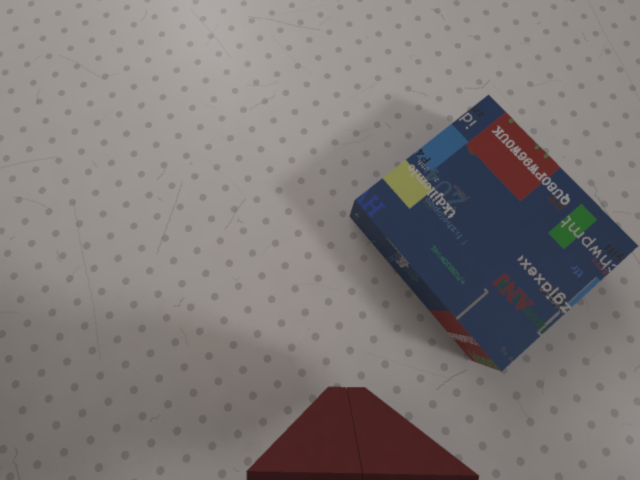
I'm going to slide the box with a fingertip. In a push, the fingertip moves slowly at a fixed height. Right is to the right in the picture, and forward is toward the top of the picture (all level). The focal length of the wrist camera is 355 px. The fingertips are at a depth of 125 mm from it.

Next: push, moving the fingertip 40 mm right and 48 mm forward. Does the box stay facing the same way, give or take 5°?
Yes

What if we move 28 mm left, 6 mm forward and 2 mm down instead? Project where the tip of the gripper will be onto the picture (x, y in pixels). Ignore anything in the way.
(268, 383)
